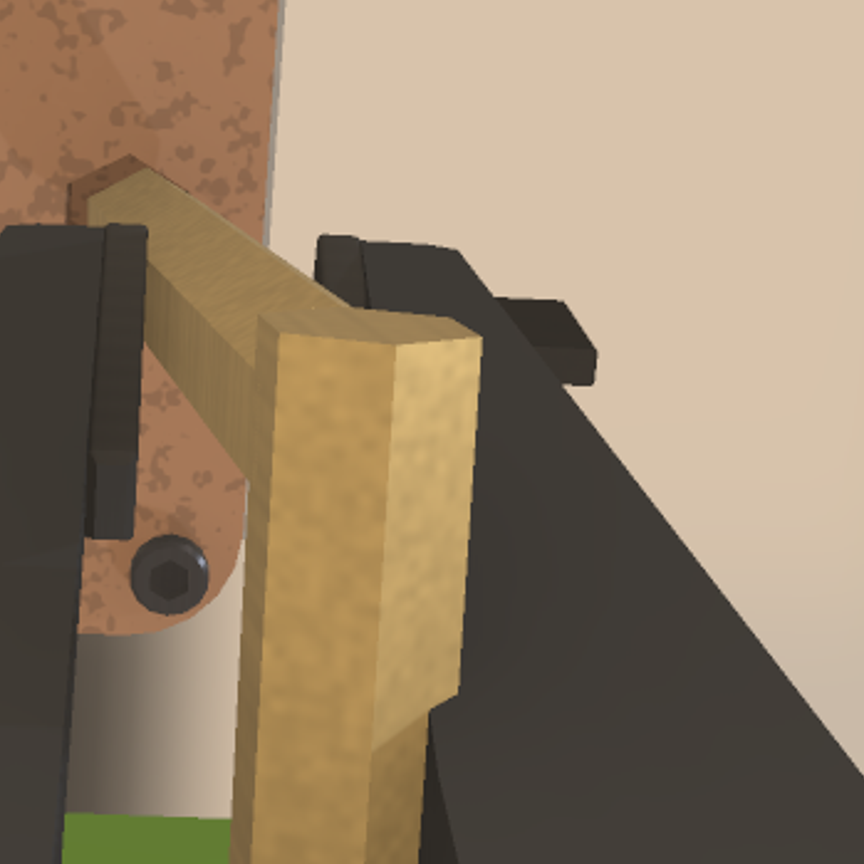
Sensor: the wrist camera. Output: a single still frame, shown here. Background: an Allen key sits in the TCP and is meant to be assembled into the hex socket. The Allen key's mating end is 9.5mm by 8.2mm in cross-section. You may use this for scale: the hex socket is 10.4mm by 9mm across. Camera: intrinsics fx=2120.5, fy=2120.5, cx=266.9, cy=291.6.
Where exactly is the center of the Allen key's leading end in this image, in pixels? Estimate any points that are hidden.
(142, 231)
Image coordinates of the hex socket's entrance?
(126, 222)
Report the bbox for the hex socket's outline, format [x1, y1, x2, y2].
[63, 157, 188, 286]
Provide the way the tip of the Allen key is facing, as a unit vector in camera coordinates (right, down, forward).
[-0.18, -0.15, 0.97]
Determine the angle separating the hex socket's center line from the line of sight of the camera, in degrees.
13 degrees
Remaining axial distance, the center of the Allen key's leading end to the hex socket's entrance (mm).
Unclear from nearly end-on: roughly 0 to 11 mm. A side view would help.
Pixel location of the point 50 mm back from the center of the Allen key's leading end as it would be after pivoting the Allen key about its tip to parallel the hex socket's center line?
(132, 460)
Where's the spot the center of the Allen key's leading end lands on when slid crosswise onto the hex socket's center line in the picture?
(125, 231)
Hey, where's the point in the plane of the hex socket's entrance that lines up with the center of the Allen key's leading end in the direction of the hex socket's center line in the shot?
(143, 222)
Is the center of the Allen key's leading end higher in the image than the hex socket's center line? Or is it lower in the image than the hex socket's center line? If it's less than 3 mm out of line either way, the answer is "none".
none
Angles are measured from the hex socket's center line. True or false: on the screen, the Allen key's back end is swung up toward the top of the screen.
True
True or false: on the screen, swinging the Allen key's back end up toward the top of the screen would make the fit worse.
True
